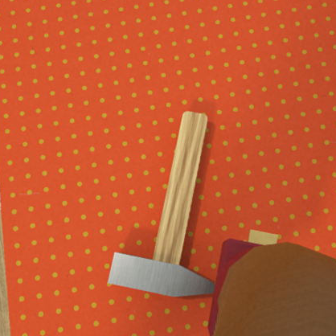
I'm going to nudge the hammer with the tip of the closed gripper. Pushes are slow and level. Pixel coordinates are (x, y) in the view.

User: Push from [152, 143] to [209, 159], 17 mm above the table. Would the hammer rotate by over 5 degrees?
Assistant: Yes.
